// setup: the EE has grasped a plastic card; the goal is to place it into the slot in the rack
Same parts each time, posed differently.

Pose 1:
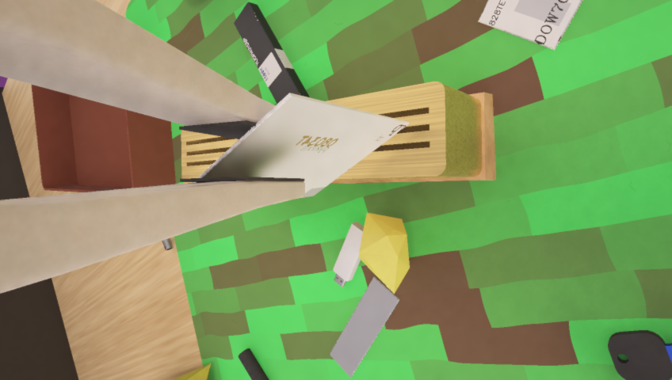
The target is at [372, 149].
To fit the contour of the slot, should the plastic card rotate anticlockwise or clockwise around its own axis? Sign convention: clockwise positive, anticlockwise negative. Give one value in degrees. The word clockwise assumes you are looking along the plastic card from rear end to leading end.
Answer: 31.8
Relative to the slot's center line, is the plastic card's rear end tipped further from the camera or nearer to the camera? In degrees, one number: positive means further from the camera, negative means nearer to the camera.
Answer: -12.0
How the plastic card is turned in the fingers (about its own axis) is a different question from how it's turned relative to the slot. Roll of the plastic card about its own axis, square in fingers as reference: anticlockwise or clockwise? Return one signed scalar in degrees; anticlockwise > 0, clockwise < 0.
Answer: 32.1

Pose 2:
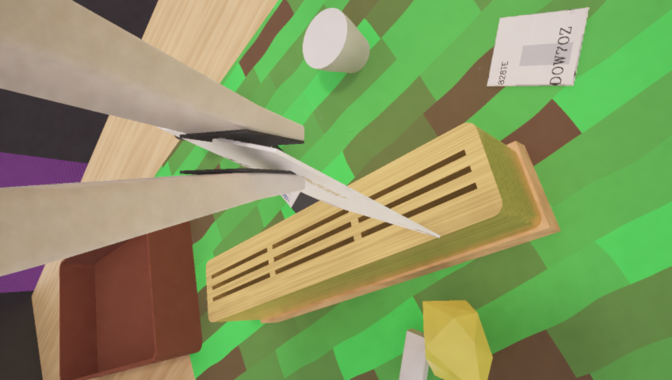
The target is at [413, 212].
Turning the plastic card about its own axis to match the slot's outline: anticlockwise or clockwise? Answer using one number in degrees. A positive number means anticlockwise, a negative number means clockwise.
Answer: 33.5
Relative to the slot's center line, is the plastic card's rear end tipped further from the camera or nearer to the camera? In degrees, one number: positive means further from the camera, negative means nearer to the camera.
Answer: -4.5
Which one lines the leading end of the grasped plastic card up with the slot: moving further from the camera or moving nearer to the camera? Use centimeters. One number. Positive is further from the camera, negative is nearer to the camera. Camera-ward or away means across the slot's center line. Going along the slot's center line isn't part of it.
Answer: -1.07
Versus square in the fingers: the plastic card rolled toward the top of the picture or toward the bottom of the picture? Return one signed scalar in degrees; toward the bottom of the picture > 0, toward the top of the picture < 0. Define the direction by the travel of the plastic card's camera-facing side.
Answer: 12.2

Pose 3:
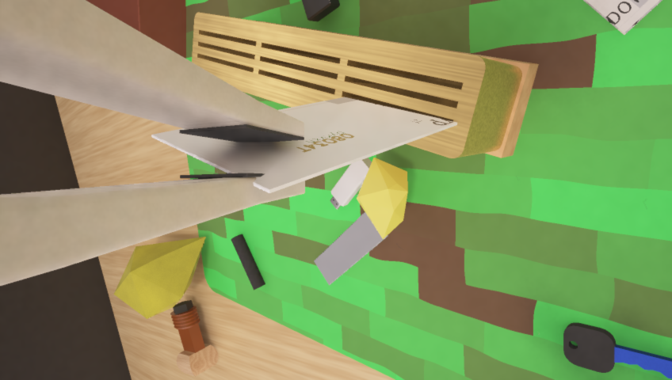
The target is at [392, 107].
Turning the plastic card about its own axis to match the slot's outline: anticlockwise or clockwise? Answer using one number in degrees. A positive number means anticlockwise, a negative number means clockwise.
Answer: -2.0
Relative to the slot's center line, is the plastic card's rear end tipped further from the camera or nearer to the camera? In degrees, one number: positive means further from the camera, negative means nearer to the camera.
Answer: 2.1
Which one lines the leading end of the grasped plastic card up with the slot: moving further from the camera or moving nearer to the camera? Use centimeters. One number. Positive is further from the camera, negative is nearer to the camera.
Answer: 0.52
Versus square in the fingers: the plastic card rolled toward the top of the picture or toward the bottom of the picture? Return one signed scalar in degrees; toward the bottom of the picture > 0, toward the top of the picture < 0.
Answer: 18.7

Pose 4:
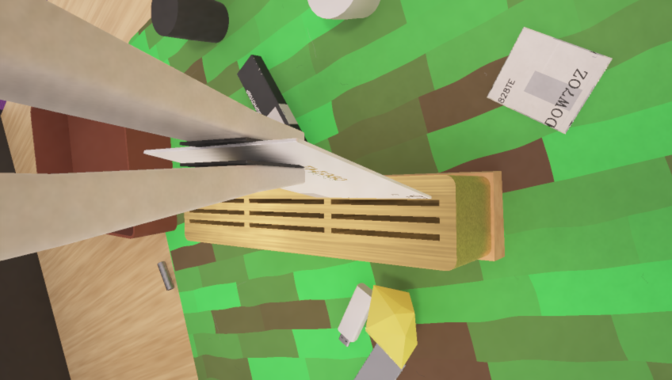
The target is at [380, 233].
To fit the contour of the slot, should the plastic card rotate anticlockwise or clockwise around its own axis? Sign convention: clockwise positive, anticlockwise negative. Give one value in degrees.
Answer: 0.0
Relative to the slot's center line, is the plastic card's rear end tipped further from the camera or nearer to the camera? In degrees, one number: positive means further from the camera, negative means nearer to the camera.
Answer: -7.8
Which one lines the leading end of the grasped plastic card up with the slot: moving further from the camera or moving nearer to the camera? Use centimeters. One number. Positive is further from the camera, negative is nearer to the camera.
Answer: 0.29
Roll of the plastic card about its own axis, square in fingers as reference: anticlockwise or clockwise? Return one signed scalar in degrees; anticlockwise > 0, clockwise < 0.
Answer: -0.6

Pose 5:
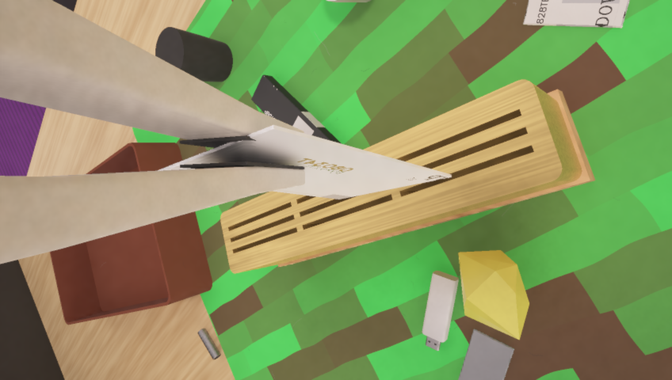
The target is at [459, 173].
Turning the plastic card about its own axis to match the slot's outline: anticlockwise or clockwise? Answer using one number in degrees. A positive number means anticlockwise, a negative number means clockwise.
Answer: 7.5
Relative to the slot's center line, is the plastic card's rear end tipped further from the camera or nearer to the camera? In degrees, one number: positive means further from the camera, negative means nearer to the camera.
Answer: 2.1
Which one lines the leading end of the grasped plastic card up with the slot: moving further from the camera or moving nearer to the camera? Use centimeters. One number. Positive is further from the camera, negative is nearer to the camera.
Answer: -2.51
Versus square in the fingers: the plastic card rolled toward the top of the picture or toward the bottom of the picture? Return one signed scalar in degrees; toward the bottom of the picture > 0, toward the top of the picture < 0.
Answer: -9.1
